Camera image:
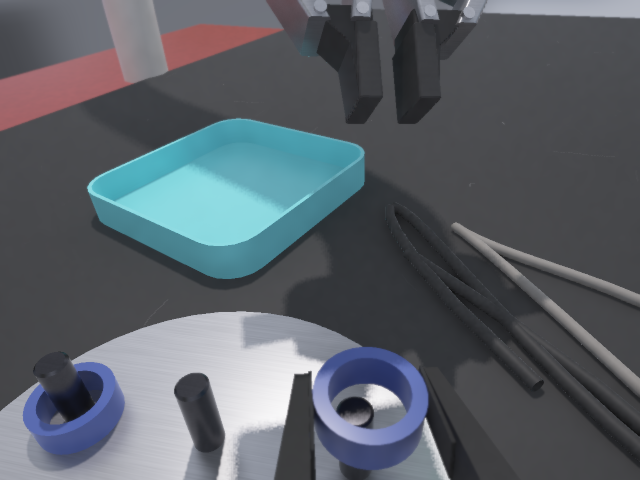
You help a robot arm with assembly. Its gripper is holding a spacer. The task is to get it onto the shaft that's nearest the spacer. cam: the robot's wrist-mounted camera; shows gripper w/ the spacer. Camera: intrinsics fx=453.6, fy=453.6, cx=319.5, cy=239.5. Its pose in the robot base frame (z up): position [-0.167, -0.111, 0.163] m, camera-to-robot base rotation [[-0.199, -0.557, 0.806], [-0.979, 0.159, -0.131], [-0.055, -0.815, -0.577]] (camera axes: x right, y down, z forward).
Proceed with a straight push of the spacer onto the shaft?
Not yet. Swing the spacer's top 2 deg left, pivoting on its bottom. Then push it straight on.
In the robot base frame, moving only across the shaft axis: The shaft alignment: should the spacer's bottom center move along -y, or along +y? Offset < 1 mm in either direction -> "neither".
+y
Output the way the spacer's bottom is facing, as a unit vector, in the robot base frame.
[0.01, 0.04, -1.00]
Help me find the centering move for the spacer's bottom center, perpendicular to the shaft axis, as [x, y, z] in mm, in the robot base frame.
[3.3, 2.9, 0.0]
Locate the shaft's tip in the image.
(355, 410)
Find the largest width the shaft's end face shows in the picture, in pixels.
32 px
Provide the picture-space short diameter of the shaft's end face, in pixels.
28 px
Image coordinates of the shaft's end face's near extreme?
(354, 425)
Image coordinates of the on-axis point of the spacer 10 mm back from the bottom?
(369, 395)
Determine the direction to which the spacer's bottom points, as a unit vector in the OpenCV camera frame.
[0.02, 0.82, 0.58]
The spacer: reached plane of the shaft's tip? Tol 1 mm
Yes
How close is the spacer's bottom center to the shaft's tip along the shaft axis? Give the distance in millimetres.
0.7 mm
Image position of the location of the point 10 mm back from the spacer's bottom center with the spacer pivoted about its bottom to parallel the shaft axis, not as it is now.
(368, 395)
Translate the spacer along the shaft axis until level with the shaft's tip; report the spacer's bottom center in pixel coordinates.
(367, 418)
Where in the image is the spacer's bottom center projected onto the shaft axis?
(354, 409)
